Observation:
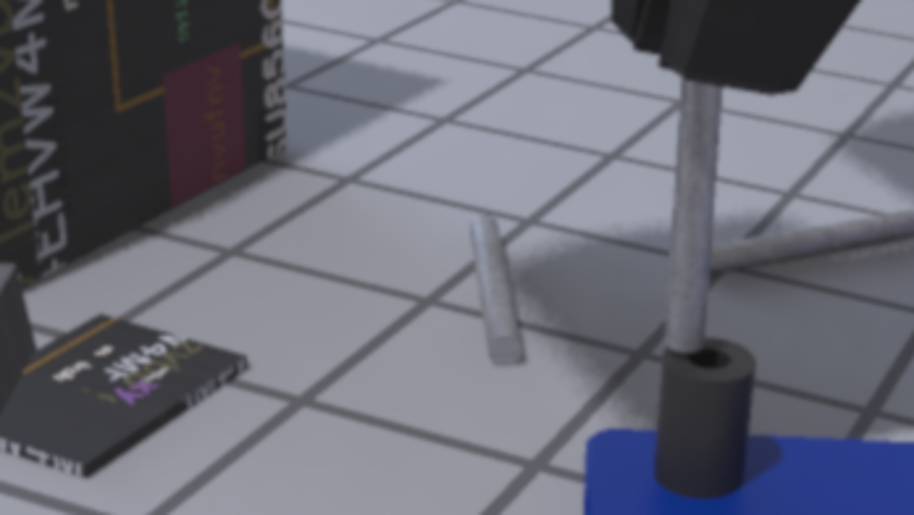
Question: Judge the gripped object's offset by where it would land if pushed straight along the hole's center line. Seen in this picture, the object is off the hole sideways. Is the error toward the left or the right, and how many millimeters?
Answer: Toward the left, 3.0 mm
